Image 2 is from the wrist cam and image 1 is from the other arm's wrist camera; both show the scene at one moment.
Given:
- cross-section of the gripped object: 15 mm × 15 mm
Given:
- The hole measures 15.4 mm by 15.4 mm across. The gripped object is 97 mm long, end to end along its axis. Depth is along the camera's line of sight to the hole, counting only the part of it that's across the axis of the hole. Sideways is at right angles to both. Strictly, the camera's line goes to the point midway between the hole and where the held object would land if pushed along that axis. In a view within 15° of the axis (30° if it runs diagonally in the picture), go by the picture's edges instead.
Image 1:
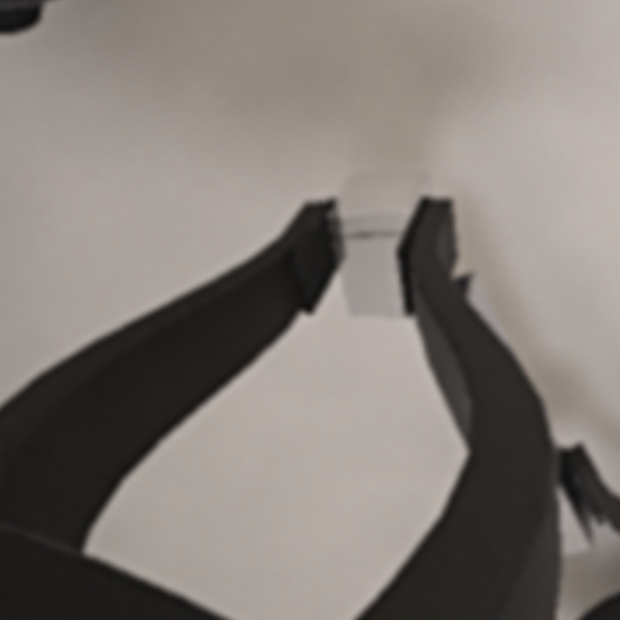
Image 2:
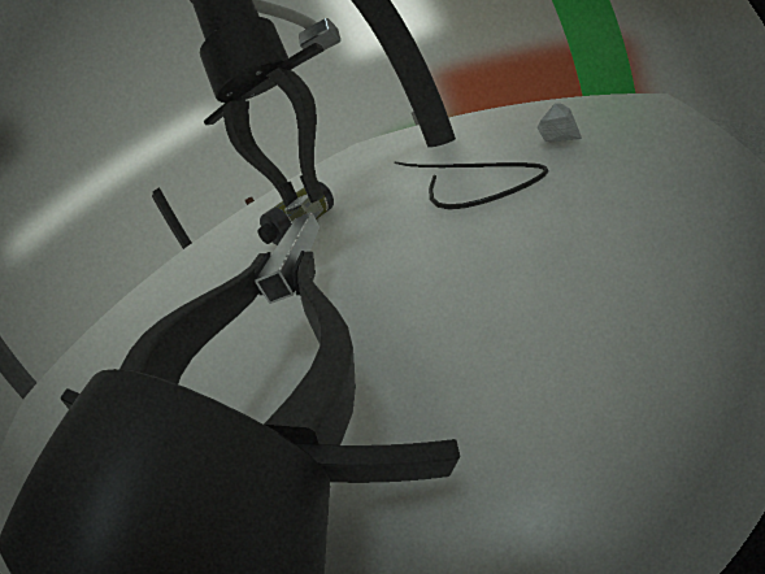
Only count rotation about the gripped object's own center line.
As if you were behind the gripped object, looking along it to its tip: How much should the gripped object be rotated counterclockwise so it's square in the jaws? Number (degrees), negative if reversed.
-21

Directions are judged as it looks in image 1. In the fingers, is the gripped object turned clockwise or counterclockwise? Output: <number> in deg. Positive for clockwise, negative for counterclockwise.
21
